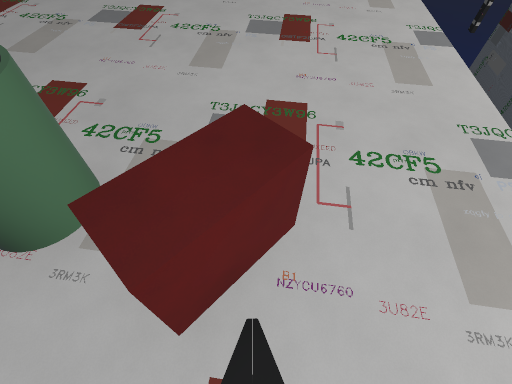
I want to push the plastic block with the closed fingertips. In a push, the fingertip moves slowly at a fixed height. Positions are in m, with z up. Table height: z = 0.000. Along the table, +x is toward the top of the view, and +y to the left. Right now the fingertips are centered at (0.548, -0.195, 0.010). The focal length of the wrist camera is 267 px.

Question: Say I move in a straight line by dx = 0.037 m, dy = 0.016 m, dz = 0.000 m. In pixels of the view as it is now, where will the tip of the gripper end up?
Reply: (226, 255)

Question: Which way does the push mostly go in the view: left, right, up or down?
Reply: up

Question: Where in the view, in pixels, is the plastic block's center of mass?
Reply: (212, 217)

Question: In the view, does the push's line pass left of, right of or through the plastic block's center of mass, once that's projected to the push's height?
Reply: Through it

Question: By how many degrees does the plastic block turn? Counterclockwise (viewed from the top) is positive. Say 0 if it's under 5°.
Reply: 0

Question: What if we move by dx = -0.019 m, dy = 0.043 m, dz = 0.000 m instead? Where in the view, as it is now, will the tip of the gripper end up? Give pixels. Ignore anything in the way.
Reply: (162, 366)

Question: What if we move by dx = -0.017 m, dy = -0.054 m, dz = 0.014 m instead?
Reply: (373, 356)

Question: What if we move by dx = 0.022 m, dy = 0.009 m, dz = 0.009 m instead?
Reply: (236, 274)

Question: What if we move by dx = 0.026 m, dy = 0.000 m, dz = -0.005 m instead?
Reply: (252, 276)
